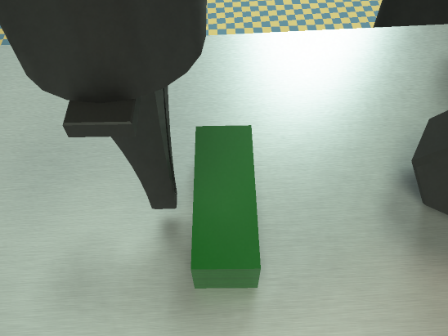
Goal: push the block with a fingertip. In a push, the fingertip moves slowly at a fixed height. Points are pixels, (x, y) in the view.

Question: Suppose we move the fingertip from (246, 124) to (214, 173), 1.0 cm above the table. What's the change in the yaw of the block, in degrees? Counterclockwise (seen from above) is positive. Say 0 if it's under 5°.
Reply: 6
